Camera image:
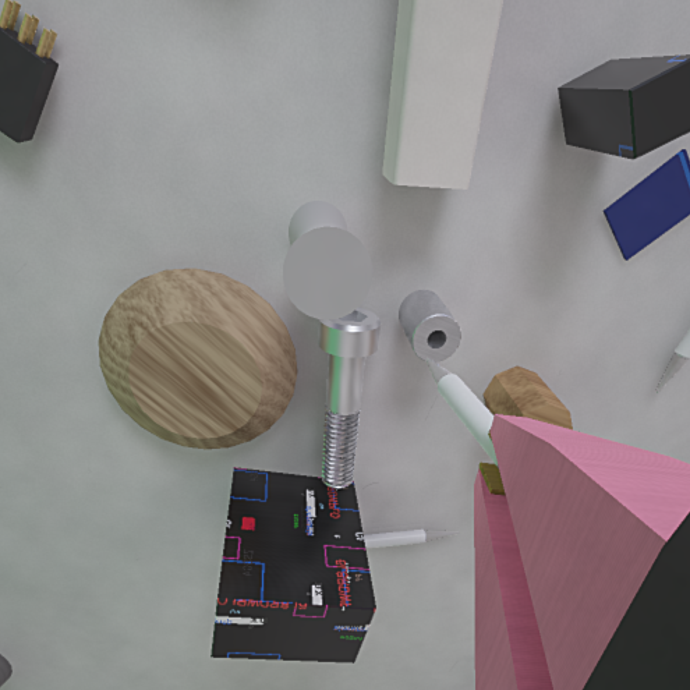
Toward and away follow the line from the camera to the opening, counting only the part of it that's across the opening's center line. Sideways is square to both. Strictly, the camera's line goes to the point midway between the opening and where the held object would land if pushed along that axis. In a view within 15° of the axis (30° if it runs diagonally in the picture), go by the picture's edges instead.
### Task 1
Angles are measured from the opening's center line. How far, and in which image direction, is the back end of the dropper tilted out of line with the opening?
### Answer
6° to the right
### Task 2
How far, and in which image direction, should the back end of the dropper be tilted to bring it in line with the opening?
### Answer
6° to the left
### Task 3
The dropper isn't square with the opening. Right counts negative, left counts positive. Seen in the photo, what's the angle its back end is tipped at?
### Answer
-6°
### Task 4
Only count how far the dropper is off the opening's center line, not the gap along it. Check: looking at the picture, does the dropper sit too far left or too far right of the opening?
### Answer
Too far left
